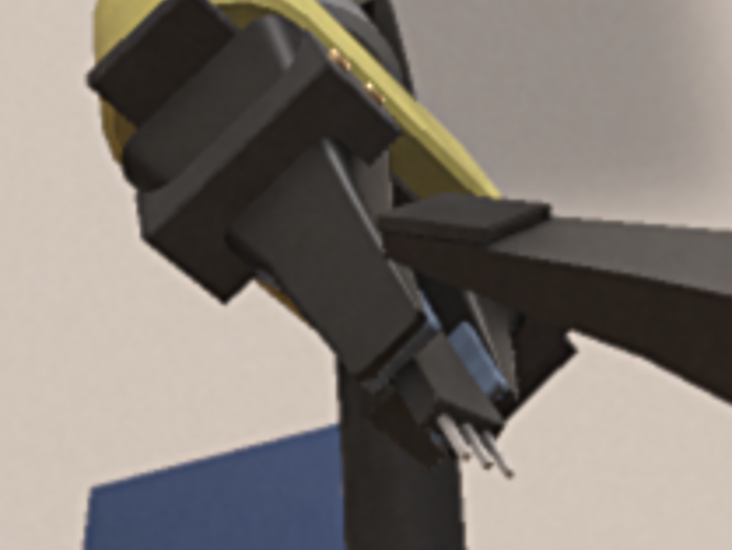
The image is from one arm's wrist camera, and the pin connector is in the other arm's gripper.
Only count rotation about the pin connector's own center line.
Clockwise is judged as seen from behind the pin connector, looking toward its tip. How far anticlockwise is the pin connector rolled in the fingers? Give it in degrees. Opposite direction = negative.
-13
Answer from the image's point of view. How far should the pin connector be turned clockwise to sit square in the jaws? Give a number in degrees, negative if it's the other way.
13
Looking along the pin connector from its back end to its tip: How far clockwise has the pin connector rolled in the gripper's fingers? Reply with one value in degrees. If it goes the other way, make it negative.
13
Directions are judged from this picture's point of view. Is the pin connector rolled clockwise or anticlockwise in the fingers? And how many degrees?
Anticlockwise, 13°
